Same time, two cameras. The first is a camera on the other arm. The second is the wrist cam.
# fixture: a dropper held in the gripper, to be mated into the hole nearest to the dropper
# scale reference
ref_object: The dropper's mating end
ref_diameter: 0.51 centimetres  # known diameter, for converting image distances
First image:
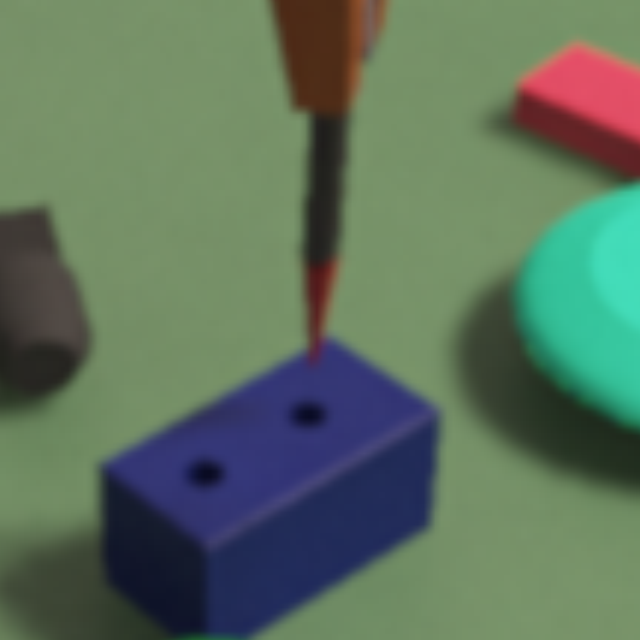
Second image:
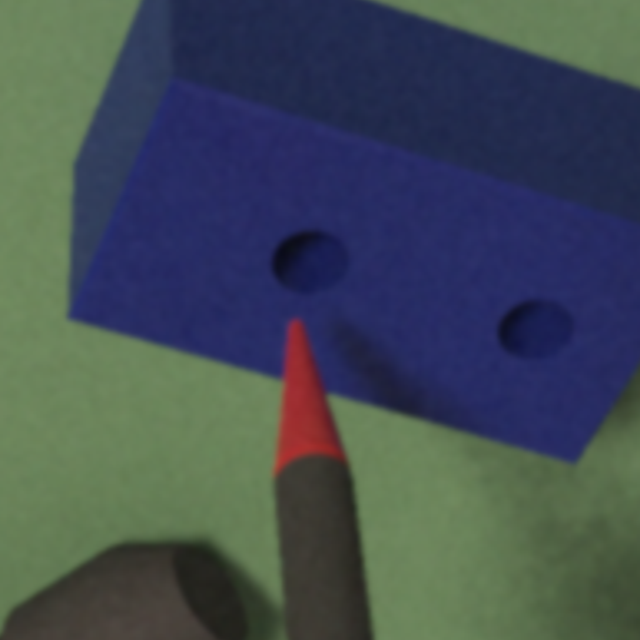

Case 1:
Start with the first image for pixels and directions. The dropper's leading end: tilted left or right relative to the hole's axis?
left

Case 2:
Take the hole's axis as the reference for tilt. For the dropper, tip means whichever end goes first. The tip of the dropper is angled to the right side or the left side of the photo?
It is angled to the left side.

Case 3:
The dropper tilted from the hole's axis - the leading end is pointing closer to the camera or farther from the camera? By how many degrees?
1° farther

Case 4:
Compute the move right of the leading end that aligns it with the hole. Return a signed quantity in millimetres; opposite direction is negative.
-0.5

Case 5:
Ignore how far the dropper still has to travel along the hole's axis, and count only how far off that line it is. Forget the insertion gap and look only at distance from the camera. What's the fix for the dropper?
Move it toward the camera.

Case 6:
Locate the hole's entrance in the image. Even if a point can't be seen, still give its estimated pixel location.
[307, 414]

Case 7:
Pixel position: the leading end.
[312, 364]

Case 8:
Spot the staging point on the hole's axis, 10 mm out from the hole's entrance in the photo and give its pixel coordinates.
[309, 354]

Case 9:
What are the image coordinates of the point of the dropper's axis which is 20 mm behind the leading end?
[321, 237]

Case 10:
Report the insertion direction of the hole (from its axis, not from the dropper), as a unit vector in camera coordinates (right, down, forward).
[0.02, 0.64, 0.77]

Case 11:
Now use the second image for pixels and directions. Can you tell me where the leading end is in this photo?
[296, 325]

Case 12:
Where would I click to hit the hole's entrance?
[310, 262]

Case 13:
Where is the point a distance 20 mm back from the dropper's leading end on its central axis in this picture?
[316, 507]

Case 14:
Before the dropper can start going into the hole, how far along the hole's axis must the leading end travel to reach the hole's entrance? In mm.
7.5 mm

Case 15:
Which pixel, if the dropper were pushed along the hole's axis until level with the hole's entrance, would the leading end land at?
[291, 263]

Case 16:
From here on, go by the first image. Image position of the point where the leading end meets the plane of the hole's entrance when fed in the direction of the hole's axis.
[311, 408]
